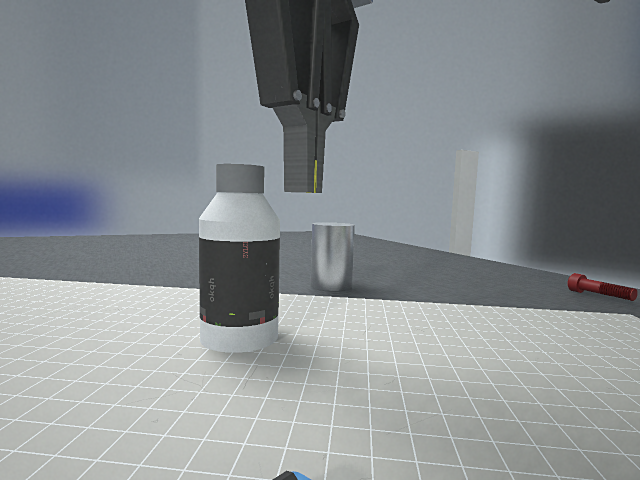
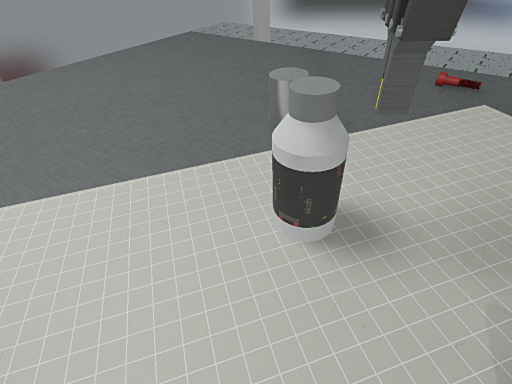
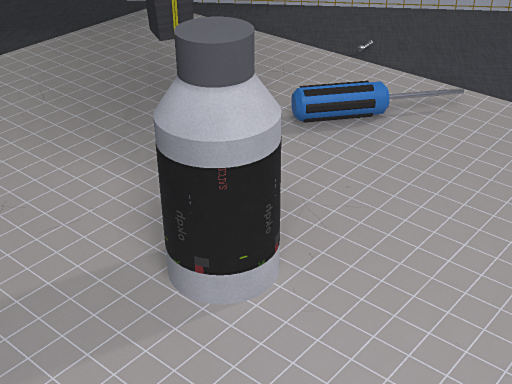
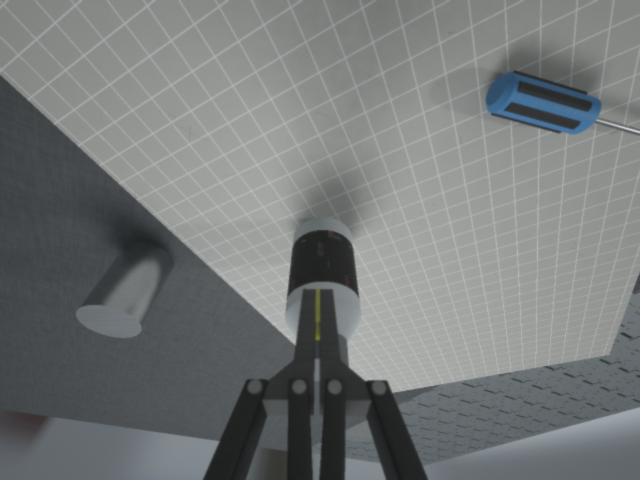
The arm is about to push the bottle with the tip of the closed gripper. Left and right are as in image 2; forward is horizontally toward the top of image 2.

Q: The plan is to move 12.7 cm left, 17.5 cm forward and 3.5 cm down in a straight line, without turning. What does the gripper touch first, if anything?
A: Nothing
